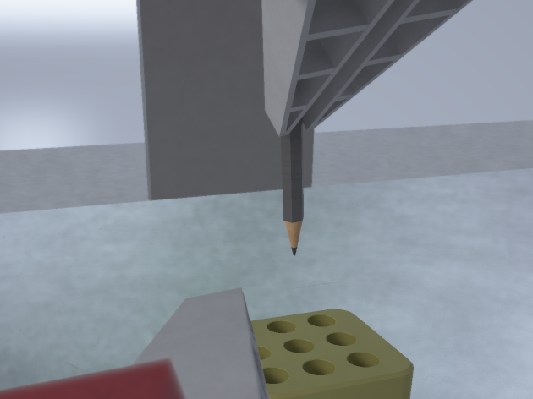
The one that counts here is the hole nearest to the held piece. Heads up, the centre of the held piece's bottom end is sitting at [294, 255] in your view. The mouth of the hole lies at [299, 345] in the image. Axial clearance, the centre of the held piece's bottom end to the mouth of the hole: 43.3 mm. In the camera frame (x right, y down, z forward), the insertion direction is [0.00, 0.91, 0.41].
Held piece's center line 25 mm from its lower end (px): [293, 201]
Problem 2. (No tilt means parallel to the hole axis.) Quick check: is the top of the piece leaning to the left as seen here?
Yes.
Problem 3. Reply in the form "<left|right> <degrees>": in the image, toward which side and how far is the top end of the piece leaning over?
left 3
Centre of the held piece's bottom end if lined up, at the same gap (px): [302, 256]
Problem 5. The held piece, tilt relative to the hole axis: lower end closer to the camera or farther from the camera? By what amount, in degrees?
8° farther
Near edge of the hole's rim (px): [298, 352]
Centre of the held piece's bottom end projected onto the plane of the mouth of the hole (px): [291, 343]
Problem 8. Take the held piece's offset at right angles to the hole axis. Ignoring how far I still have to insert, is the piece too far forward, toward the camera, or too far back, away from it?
It's too far back.
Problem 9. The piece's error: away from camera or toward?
Away from the camera.
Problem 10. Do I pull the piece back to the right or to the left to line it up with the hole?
right
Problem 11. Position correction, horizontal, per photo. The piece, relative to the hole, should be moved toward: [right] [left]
Right
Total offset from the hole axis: 4.0 mm
